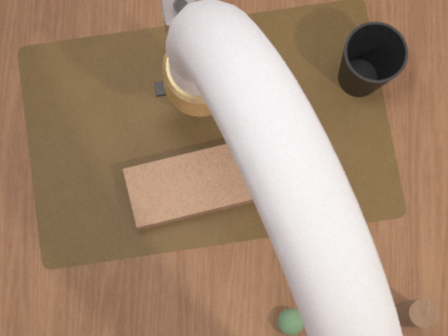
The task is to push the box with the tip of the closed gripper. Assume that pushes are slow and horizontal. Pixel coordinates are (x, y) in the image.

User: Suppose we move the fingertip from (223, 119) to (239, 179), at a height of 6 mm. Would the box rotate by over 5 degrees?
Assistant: Yes.
